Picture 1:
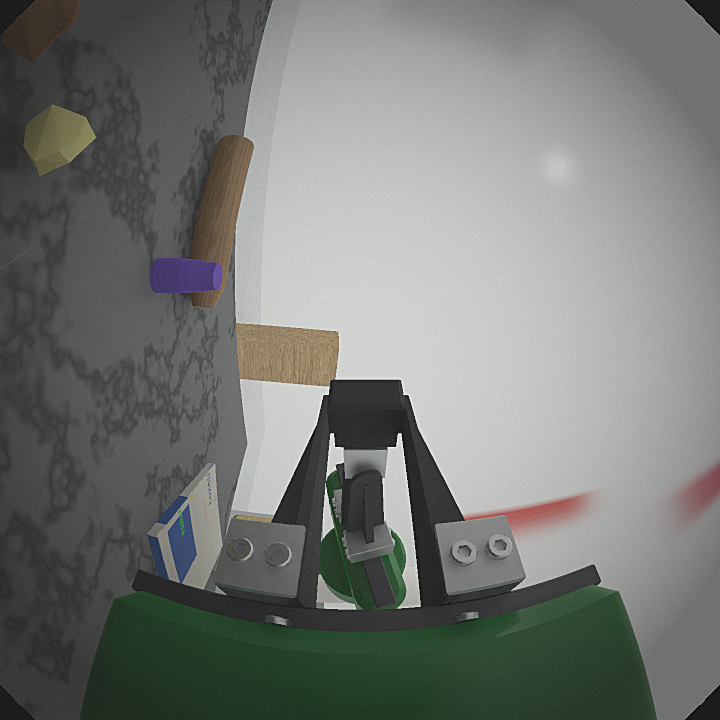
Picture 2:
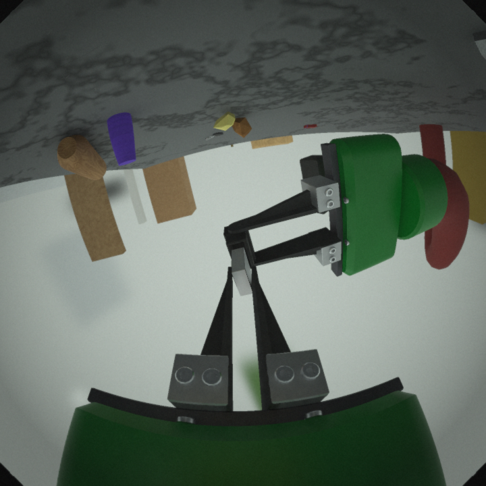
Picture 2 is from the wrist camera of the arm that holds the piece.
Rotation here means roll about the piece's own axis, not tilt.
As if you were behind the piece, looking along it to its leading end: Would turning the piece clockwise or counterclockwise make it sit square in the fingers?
Clockwise
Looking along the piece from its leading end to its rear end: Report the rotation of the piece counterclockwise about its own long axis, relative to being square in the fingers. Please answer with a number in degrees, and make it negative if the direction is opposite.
-14.8
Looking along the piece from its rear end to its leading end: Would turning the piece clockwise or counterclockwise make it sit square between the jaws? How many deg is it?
Clockwise, 14.8 degrees
